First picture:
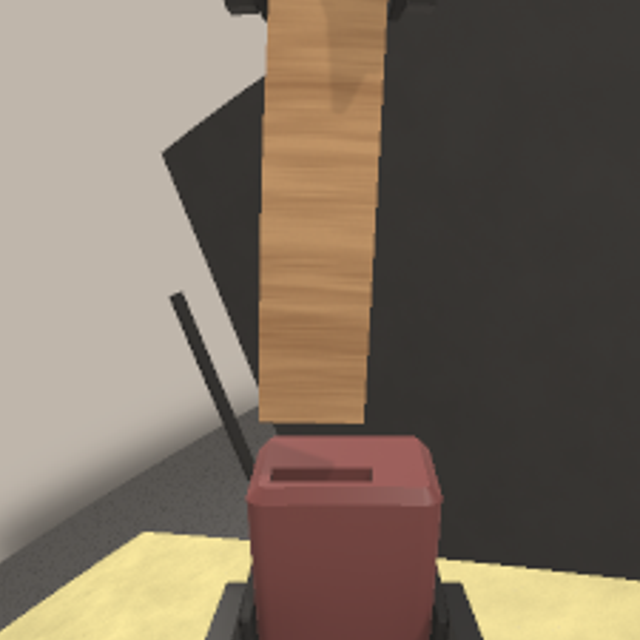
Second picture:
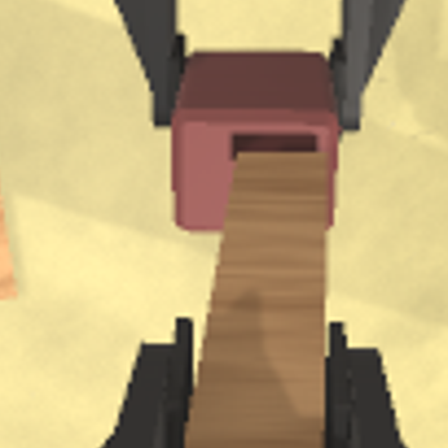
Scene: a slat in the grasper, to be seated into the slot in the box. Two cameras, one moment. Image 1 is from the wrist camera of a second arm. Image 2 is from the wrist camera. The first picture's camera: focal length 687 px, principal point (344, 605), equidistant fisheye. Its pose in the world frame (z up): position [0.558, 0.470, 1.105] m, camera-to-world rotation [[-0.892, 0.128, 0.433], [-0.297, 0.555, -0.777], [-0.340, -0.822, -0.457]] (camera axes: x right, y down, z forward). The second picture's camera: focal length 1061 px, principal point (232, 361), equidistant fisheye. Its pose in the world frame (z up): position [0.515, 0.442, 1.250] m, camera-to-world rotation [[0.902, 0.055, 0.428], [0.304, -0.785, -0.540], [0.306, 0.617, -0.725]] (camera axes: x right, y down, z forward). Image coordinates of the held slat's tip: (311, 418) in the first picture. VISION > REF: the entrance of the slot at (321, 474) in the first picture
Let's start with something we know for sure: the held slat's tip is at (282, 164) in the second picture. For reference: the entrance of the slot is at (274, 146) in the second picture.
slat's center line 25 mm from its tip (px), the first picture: (316, 272)
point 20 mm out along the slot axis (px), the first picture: (319, 367)
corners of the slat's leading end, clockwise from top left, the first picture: (261, 412), (361, 414), (363, 424), (259, 422)
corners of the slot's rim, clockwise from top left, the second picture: (230, 131), (319, 133), (318, 162), (229, 160)
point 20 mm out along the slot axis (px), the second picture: (274, 186)
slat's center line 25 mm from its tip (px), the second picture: (276, 224)
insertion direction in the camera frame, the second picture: [0.04, -0.56, 0.83]
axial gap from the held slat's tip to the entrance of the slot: 11.1 mm
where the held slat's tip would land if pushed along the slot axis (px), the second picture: (282, 143)
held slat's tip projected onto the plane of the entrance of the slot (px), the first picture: (312, 476)

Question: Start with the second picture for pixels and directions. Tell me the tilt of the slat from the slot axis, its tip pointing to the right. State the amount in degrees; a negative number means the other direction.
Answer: 3

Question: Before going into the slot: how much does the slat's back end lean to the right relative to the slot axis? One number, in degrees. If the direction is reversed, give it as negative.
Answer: -3

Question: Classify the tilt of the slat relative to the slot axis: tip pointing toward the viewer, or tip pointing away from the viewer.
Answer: toward

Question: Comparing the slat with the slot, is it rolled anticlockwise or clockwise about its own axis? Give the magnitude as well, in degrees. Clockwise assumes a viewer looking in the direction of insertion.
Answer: 2° anticlockwise

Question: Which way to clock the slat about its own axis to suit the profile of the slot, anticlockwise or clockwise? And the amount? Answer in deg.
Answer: 2° clockwise
